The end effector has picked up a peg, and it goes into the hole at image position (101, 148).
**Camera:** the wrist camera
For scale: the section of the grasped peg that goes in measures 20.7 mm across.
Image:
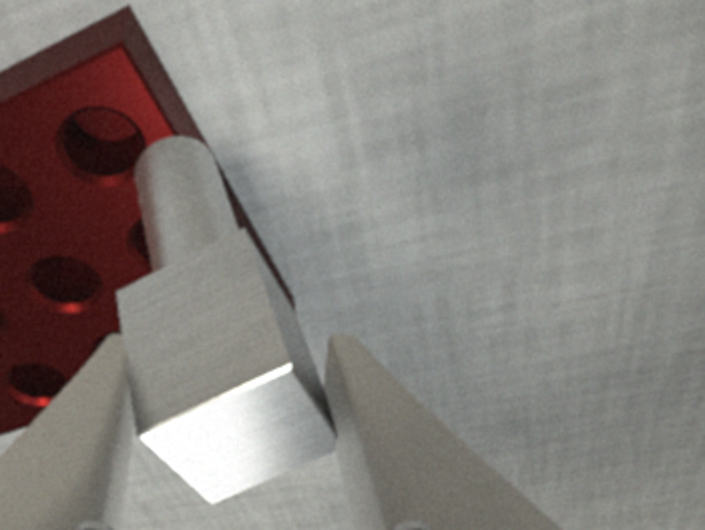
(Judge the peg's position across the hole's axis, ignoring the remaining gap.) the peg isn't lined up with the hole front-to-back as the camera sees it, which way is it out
forward, toward the camera

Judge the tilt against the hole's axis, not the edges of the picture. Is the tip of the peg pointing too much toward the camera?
No

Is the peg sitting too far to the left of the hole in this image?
No

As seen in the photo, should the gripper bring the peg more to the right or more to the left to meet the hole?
It should bring it more to the left.

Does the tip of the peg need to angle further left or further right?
Further right
